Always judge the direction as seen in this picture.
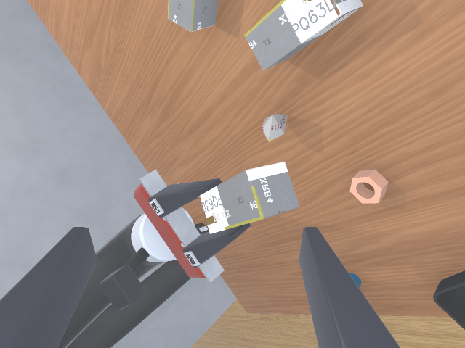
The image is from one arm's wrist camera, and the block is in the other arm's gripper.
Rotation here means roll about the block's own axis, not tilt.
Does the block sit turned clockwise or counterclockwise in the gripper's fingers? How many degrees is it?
clockwise, 19°
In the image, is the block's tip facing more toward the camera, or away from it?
toward
